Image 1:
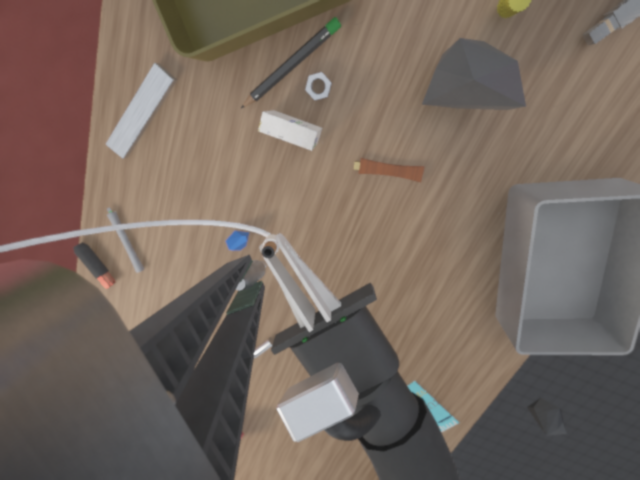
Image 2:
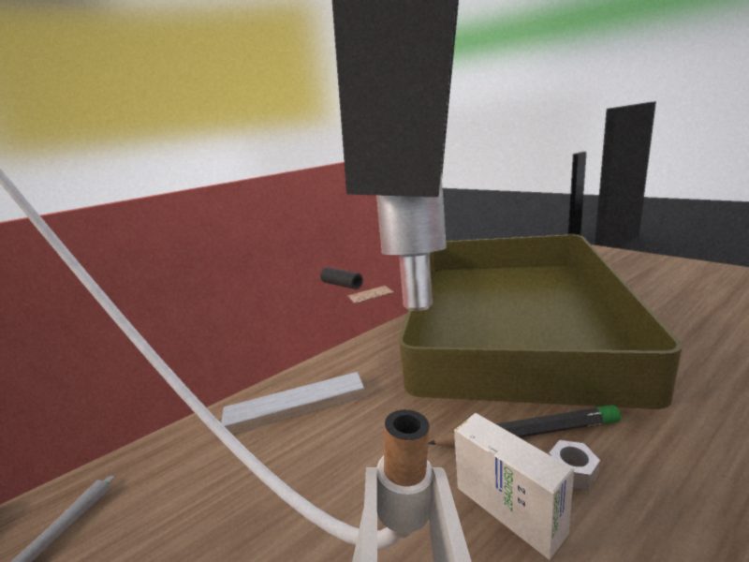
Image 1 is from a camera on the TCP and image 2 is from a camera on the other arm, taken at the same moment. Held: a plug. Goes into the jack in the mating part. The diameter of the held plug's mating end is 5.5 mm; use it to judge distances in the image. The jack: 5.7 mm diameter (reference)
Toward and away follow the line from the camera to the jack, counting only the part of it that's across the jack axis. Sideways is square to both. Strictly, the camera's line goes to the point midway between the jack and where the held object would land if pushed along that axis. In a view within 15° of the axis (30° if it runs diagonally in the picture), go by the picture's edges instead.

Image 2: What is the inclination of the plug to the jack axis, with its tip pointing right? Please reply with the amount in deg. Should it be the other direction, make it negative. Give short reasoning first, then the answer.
Tip at (418, 308)
10 mm back along its center line: (414, 255)
If it were straight, that would be at (420, 257)
The difference has a component of 6.8 px left
At about 5.53 px/mm, that's 6.8 / 5.53 = 1.2 mm
Its rear end leans asin(1.2 / 10) = 7° that way, so its tip points right
Final answer: 7

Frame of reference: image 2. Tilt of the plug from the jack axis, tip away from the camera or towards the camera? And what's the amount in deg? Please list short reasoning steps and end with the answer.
If it were straight, the plug would be seen about 67° from end-on
It's seen about 76° from end-on
Its rear end leans 76 - 67 = 9° away from the camera, so its tip points towards the camera
Final answer: Towards, 9 degrees

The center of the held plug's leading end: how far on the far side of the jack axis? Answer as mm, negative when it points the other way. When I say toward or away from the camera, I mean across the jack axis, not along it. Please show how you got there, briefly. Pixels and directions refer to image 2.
Image 2: tip at (418, 308), jack at (406, 424)
Image 1: tip at (262, 264), jack at (268, 252)
Let g be the gap along the axis, d the offset away from image 2's camera, and s the offset to the right in image 2
s ≈ 1.1 mm
In image 2 it looks 20.6 mm out along the axis: 0.77 g + 0.64 d - 0.01 s = 20.6
In image 1 it looks 8.3 mm out along the axis: 0.36 g - 0.58 d - 0.73 s = 8.3
Solving: g = 26.3 mm, d = 0.6 mm
Final answer: 0.6

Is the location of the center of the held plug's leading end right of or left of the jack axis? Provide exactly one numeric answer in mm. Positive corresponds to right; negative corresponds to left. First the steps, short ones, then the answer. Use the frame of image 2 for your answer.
Tip at (418, 308), jack at (406, 424)
Gap along the axis ≈ 26.3 mm
Pushed straight in, it lands at (412, 422)
Its miss has a component of 5.4 px right
Scale that way ≈ 4.78 px/mm
Offset = 5.4 / 4.78 = 1.1 mm
Final answer: 1.1
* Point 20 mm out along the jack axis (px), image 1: (263, 262)
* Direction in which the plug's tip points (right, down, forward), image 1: [0.20, -0.20, 0.96]
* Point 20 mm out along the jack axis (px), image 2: (410, 339)
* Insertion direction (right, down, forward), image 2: [-0.01, 0.94, 0.33]
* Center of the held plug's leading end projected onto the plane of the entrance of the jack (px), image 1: (269, 251)
